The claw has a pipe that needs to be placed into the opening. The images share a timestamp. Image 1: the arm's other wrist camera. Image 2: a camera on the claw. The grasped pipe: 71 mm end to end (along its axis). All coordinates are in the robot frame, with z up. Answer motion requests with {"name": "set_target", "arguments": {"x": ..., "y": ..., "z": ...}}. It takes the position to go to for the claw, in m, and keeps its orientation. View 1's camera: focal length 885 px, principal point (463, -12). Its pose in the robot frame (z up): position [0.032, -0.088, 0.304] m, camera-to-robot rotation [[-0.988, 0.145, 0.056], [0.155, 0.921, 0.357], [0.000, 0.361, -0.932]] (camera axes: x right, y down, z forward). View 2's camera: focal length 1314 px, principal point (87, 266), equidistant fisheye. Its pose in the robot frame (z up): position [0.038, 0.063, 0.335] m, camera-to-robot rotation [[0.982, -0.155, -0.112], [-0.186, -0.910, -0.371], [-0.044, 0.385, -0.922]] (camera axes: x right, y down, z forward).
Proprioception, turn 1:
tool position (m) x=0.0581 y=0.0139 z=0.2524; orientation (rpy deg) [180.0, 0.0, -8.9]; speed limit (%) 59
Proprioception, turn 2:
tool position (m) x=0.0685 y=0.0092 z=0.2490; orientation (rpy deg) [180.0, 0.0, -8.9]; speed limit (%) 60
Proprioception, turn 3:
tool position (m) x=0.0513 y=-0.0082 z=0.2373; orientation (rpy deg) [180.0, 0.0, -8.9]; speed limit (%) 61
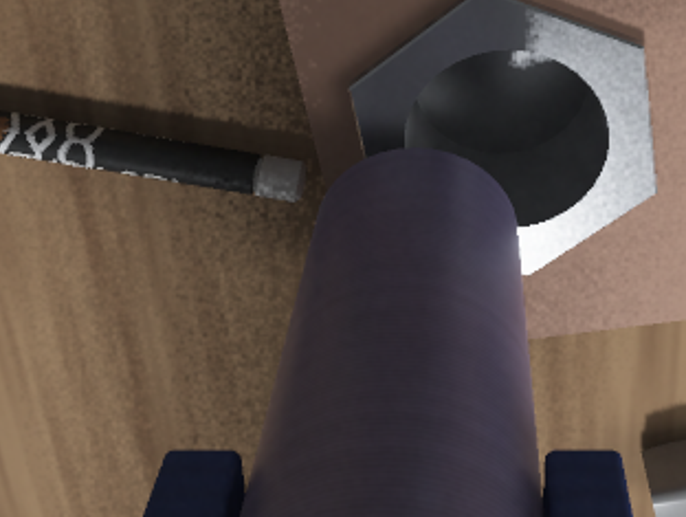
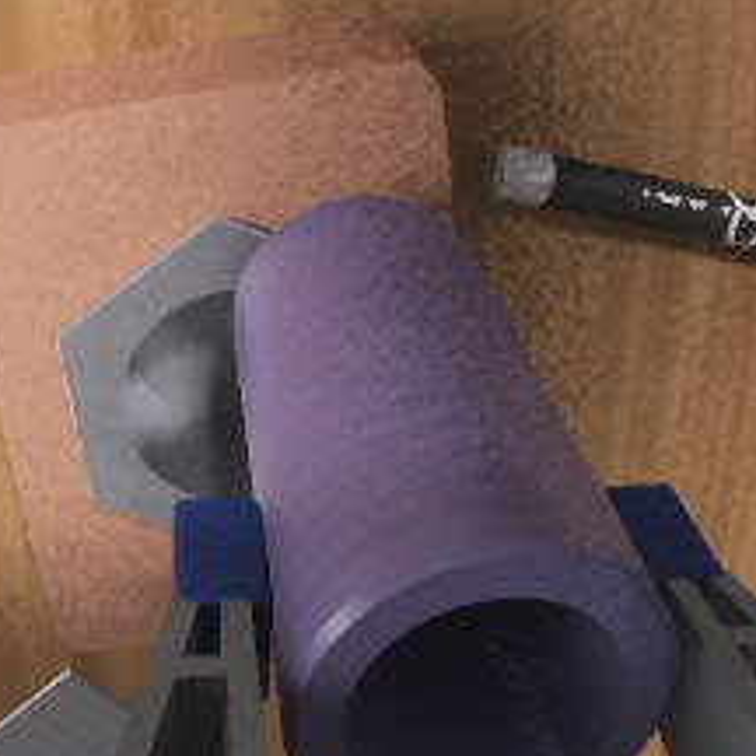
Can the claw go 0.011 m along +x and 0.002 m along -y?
{"name": "set_target", "arguments": {"x": 0.0623, "y": -0.0102, "z": 0.2373}}
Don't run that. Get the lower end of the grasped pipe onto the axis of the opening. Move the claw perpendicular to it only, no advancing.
{"name": "set_target", "arguments": {"x": 0.0357, "y": -0.0196, "z": 0.2373}}
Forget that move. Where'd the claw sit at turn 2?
x=0.0685 y=0.0092 z=0.2490
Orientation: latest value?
[180.0, 0.0, -8.9]
